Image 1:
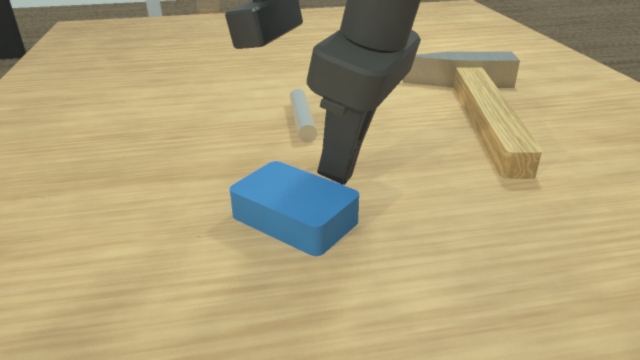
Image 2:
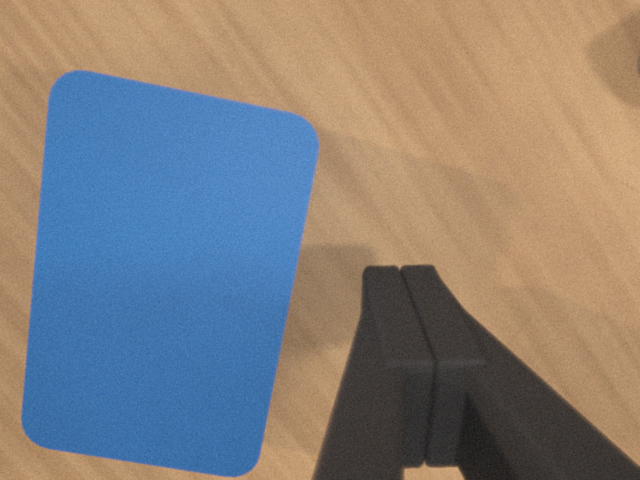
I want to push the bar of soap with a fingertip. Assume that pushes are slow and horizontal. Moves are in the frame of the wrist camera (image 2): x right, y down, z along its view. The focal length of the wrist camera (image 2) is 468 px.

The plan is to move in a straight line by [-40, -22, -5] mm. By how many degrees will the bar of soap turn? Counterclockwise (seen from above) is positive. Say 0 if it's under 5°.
16
